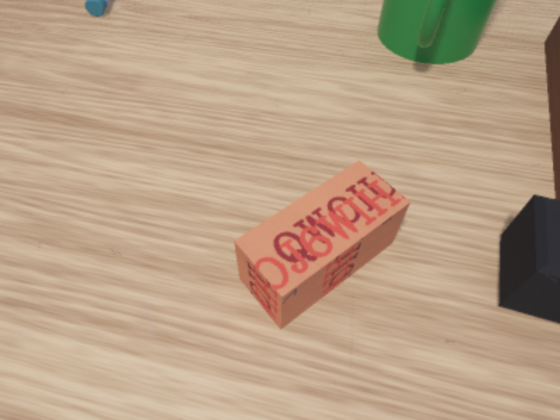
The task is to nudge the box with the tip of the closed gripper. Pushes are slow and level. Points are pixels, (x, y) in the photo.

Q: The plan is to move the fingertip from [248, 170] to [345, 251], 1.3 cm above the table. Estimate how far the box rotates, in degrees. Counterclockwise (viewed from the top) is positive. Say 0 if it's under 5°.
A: -52
